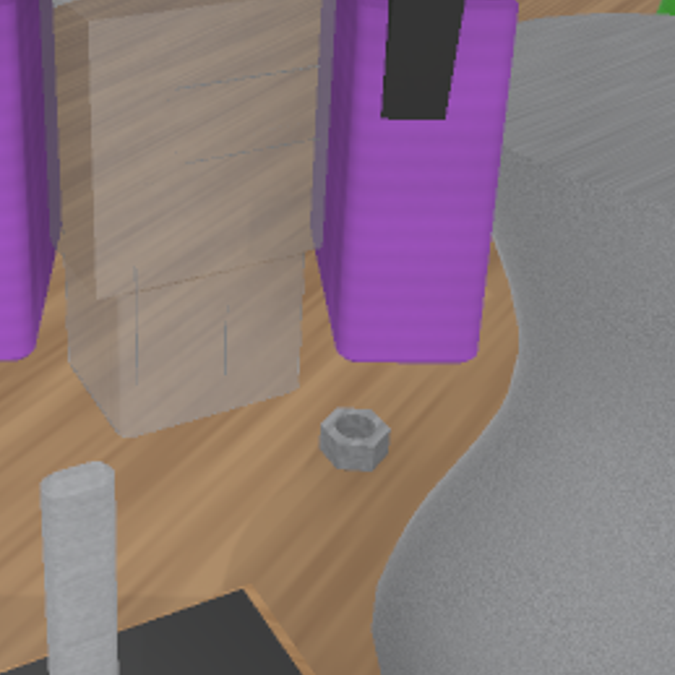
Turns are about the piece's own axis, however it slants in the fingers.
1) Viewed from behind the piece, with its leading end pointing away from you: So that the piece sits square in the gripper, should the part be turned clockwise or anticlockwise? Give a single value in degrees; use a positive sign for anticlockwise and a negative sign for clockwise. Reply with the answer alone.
-26

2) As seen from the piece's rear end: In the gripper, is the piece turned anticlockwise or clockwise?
Anticlockwise

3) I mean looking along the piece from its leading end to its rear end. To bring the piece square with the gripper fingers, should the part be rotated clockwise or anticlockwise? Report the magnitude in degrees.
Anticlockwise, 26 deg

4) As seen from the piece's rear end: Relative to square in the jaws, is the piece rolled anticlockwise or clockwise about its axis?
Anticlockwise
